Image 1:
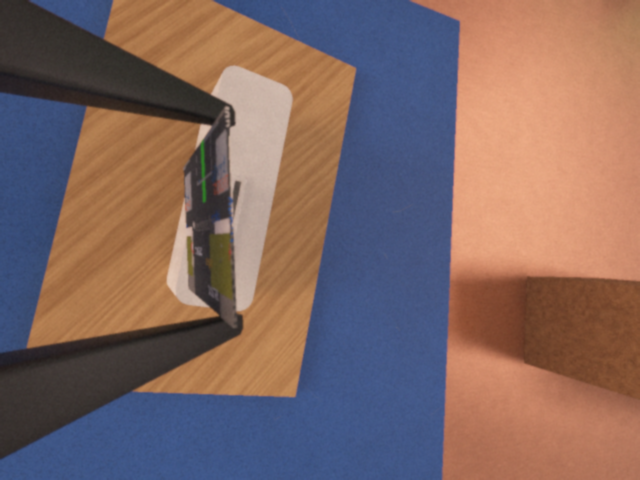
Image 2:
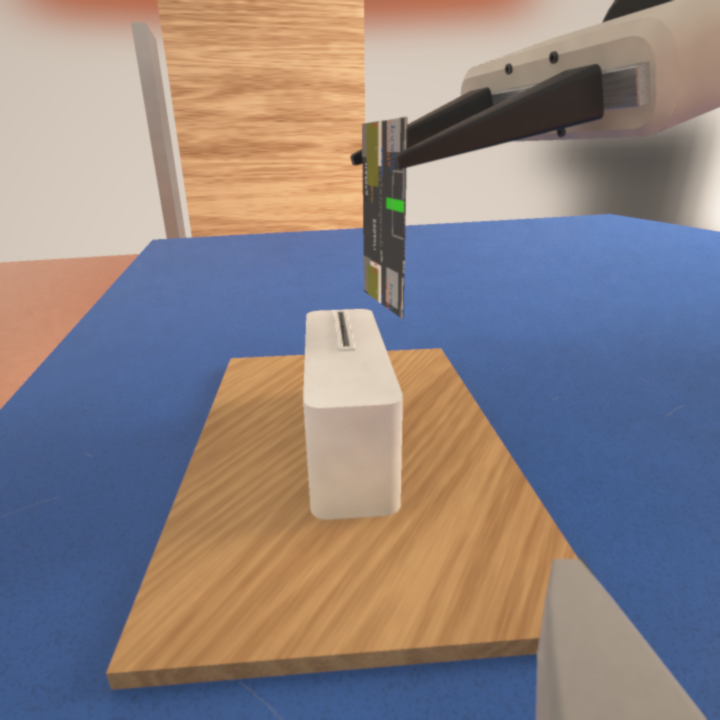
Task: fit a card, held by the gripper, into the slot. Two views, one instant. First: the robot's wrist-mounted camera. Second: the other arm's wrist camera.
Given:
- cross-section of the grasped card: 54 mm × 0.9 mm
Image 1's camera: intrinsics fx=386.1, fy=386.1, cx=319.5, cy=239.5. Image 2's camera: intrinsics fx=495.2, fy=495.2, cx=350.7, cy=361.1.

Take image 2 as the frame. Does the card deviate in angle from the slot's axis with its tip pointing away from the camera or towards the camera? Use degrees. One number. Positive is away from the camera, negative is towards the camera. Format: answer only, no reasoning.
0
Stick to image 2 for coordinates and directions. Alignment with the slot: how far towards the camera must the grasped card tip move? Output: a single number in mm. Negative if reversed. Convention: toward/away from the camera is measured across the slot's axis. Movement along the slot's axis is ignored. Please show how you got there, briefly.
Image 2: tip at [382, 304], slot at [343, 326]
Image 1: tip at [186, 228], slot at [227, 236]
Let g be the gap along the axis, d the offset away from image 2's camera, and s the offset to the right in image 2
s ≈ 20.3 mm
In image 2 it looks 11.1 mm out along the axis: 0.95 g + 0.33 d - 0.01 s = 11.1
In image 1 it looks -4.4 mm across the axis (down is positive): 0.94 d - 0.34 s = -4.4
Solving: g = 11.0 mm, d = 2.7 mm
=> 2.7
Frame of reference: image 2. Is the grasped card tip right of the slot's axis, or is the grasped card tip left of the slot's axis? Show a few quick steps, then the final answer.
Tip at [382, 304], slot at [343, 326]
Gap along the axis ≈ 11.2 mm
Pushed straight in, it lands at [381, 324]
Its miss has a component of 38.6 px right
Scale that way ≈ 1.9 px/mm
Offset = 38.6 / 1.9 = 20.3 mm
=> Right
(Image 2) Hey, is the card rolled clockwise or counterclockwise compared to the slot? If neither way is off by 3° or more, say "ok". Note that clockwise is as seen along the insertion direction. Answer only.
Counterclockwise
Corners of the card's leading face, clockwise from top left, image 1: [183, 170], [185, 170], [190, 285], [188, 285]
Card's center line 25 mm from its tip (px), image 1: [195, 226]
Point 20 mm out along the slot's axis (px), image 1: [237, 235]
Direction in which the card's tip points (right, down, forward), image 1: [-0.44, 0.00, 0.90]
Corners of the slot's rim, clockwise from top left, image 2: [337, 311], [343, 310], [350, 346], [343, 346]
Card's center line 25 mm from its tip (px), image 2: [382, 255]
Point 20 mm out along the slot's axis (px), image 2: [342, 289]
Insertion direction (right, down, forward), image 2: [0.02, 0.92, 0.39]
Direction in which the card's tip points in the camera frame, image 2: [0.02, 0.92, 0.39]
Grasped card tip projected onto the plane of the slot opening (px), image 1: [183, 228]
